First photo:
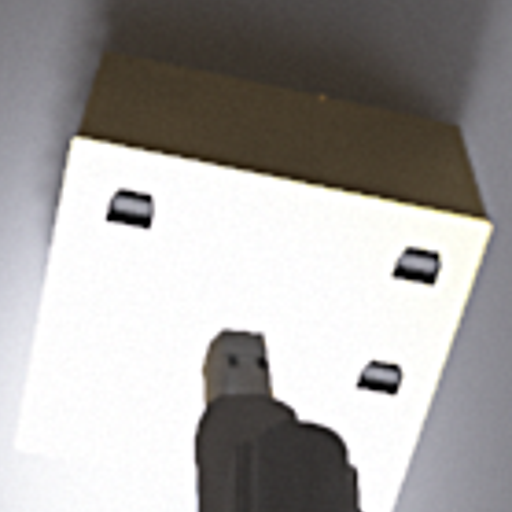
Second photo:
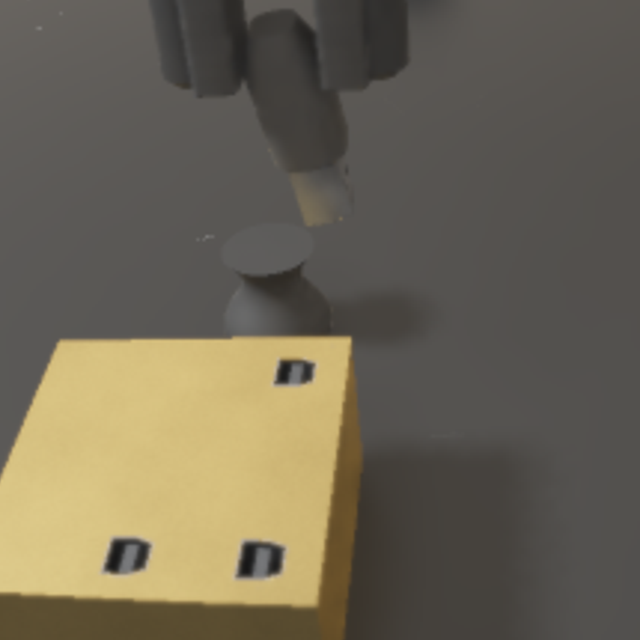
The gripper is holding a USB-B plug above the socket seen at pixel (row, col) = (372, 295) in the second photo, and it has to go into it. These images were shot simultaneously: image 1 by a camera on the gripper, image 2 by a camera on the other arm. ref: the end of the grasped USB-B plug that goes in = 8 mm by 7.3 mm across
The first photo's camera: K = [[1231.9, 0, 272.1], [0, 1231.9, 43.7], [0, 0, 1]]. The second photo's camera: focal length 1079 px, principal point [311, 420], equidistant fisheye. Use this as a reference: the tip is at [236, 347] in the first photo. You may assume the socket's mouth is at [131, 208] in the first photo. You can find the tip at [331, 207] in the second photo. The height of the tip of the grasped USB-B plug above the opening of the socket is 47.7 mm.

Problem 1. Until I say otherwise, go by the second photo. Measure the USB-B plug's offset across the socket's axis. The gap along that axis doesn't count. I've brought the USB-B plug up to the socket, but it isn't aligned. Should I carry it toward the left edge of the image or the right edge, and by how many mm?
The left edge, 9.8 mm
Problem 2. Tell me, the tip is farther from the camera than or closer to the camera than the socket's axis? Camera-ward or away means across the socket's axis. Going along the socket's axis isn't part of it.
Closer
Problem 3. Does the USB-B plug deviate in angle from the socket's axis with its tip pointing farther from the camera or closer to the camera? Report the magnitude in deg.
Farther, 7°
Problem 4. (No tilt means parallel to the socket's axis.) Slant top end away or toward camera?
away
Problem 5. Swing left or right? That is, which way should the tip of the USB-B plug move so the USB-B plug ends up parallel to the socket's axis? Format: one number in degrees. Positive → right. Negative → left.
-9
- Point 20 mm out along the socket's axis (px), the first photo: [117, 279]
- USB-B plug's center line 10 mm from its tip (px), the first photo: [243, 411]
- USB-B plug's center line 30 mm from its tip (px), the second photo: [280, 49]
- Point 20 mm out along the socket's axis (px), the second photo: [283, 291]
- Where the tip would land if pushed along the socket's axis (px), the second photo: [353, 427]
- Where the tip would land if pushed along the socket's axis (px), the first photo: [244, 160]
